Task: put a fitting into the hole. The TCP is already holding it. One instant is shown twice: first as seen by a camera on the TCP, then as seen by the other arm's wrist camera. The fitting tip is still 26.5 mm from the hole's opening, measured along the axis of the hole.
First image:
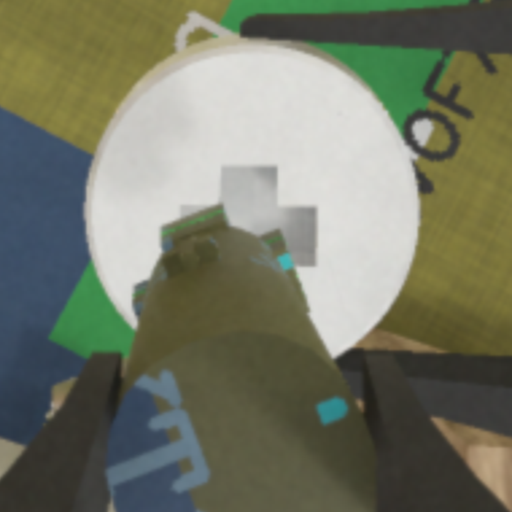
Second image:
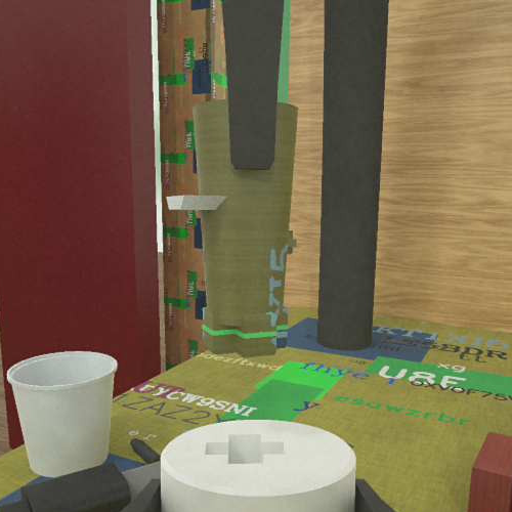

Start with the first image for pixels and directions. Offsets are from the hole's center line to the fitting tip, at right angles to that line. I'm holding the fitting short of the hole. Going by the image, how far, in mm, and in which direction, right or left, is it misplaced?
4.0 mm, left
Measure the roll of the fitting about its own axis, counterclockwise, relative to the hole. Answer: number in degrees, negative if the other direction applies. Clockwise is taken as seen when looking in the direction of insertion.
21
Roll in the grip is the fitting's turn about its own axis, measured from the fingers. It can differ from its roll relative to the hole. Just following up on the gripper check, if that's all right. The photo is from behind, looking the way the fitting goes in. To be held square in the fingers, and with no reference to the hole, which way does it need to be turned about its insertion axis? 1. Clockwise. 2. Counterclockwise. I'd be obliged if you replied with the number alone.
1
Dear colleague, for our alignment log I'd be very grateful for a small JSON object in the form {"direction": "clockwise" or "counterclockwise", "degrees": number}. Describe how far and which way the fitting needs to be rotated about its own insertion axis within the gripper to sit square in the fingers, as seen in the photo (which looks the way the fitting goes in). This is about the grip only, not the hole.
{"direction": "clockwise", "degrees": 21}
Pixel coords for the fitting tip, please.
[218, 285]
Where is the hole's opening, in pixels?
[247, 235]
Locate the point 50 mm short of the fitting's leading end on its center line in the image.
[237, 426]
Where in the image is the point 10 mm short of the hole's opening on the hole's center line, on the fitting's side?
[247, 252]
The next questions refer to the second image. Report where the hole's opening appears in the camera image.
[245, 448]
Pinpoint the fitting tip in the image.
[244, 347]
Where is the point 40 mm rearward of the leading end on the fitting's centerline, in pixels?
[245, 197]
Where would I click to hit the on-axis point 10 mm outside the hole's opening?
[245, 411]
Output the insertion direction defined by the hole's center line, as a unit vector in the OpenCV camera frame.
[0.00, 1.00, 0.09]
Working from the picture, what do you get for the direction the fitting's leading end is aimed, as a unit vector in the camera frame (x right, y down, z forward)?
[-0.01, 0.99, 0.15]
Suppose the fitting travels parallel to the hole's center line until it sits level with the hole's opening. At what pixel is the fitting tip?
[244, 442]
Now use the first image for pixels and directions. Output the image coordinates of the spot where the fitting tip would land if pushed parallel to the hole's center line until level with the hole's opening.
[221, 235]
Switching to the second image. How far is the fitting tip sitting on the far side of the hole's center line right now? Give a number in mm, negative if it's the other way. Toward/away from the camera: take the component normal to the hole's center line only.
4.0
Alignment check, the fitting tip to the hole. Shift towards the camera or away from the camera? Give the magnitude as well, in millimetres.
Towards, 4.0 mm
